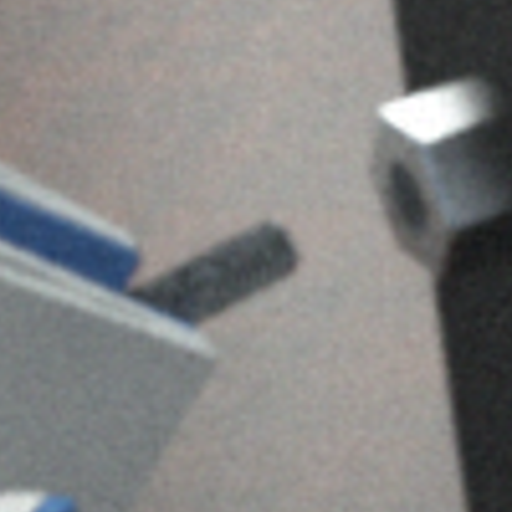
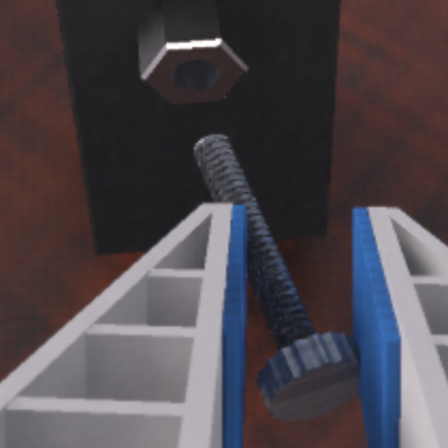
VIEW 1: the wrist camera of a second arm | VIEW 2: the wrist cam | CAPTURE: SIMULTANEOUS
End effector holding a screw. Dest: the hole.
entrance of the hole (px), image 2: (195, 75)
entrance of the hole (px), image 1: (407, 198)
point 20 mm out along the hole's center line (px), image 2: (213, 235)
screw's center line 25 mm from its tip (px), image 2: (305, 361)
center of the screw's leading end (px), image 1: (280, 245)
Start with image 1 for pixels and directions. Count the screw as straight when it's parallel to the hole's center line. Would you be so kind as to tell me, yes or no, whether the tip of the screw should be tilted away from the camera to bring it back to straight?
No
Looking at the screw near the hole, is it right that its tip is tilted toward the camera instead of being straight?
No
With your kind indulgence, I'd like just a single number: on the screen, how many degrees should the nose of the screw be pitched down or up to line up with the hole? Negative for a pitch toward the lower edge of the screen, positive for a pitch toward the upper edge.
-7°
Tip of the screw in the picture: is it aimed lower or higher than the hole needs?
higher
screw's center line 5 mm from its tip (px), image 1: (219, 278)
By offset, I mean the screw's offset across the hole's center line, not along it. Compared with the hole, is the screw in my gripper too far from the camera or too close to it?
It's too close to the camera.
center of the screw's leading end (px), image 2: (210, 145)
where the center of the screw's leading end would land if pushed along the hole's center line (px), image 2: (202, 72)
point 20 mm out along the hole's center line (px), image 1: (127, 302)
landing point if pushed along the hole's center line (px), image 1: (412, 196)
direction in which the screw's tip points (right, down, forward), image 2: [-0.30, -0.64, 0.71]
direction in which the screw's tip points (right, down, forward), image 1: [0.72, -0.32, 0.61]
